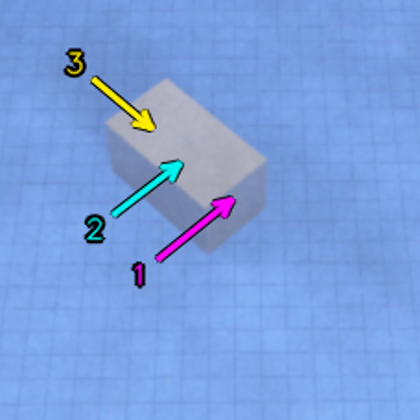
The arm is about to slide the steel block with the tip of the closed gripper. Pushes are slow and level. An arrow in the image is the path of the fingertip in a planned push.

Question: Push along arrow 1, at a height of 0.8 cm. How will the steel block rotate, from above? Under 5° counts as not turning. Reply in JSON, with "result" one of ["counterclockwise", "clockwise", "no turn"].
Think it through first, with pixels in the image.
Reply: The push goes from (159, 258) to (230, 200).
In the image, it goes mostly right.
The center of mass is at (186, 165). Projected to the push's height, it's at (188, 181).
The push's line passes below the center of mass.
Pushing right, below the center of mass, turns it counterclockwise.
Answer: {"result": "counterclockwise"}
